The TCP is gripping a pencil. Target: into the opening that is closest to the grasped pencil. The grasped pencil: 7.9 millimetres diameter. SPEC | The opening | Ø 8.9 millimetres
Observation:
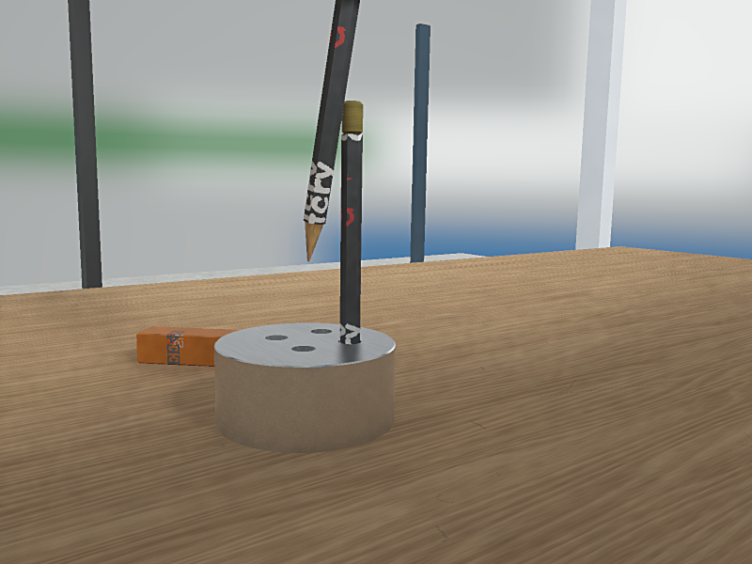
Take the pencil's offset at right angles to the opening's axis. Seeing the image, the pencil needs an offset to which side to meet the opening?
The left

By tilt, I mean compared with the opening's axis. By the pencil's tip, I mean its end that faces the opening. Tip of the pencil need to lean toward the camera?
Yes

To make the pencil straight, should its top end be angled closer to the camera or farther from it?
It should be angled farther from the camera.

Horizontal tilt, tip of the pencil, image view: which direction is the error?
Left

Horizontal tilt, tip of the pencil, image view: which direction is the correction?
Right

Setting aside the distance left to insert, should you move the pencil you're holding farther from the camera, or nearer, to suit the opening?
Farther

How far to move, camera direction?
2.6 mm away from the camera.
